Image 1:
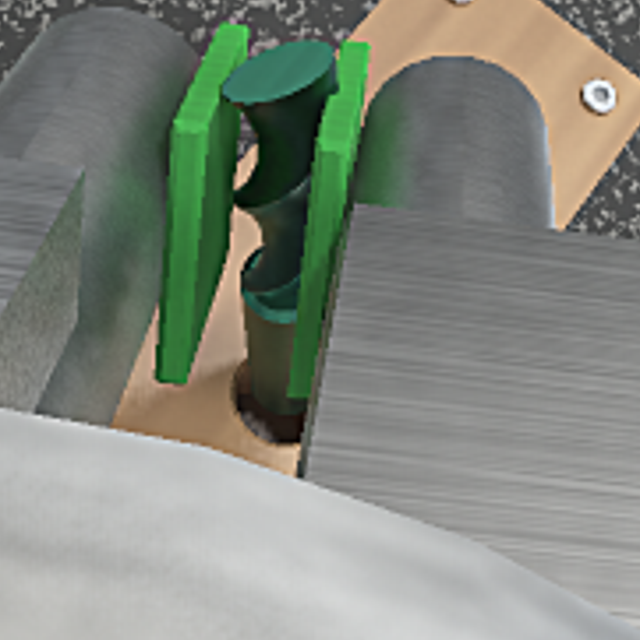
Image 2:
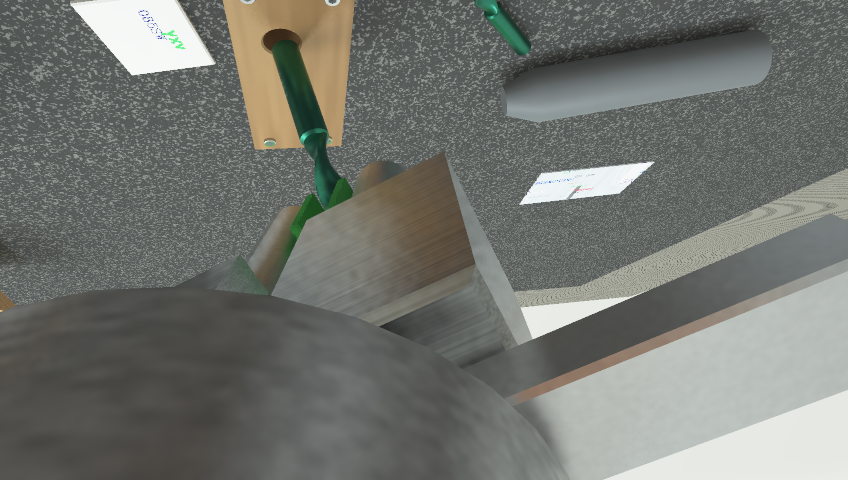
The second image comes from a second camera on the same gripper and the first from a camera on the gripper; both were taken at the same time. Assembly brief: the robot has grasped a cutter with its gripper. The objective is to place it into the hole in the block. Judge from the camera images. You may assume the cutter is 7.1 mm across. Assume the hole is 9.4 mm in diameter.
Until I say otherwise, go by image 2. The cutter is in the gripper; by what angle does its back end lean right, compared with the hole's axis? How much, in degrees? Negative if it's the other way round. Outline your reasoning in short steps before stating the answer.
Leading end at (284, 48)
30 mm back along its center line: (314, 138)
If it were straight, that would be at (294, 148)
The difference has a component of 21.4 px right
At about 4.22 px/mm, that's 21.4 / 4.22 = 5.1 mm
Its back end leans asin(5.1 / 30) = 10° that way, so its leading end points left
Answer: 10

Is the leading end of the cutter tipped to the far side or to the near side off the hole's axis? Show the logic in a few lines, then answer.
If it were straight, the cutter would be seen about 50° from end-on
It's seen about 44° from end-on
Its back end leans 50 - 44 = 6° to the near side, so its leading end points to the far side
Answer: Far side

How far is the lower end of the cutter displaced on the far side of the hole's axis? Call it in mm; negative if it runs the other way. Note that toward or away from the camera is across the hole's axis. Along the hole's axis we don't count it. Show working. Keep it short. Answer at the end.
Image 2: leading end at (284, 48), hole at (281, 43)
Image 1: leading end at (287, 381), hole at (284, 395)
Let g be the gap along the axis, d the offset away from image 2's camera, and s the offset to the right in image 2
s ≈ 0.6 mm
In image 2 it looks 1.3 mm out along the axis: 0.76 g + 0.65 d = 1.3
In image 1 it looks 1.3 mm out along the axis: 0.31 g + 0.95 d - 0.01 s = 1.3
Solving: g = 0.7 mm, d = 1.1 mm
Answer: 1.1

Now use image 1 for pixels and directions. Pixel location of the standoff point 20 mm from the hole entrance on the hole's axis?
(330, 337)

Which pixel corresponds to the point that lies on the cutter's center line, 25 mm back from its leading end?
(285, 299)

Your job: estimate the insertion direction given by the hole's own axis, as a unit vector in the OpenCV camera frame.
[-0.33, 0.34, 0.88]

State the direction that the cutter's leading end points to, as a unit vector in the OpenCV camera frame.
[-0.14, 0.36, 0.92]

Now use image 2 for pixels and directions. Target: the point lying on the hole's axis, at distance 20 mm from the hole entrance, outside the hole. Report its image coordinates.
(287, 108)

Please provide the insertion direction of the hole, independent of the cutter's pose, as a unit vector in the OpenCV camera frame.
[-0.16, -0.94, 0.31]

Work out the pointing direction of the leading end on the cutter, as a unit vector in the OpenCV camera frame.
[-0.34, -0.86, 0.37]

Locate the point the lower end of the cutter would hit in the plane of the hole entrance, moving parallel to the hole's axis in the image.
(284, 46)

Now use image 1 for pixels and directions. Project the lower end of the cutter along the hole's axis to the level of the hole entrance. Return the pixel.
(286, 383)
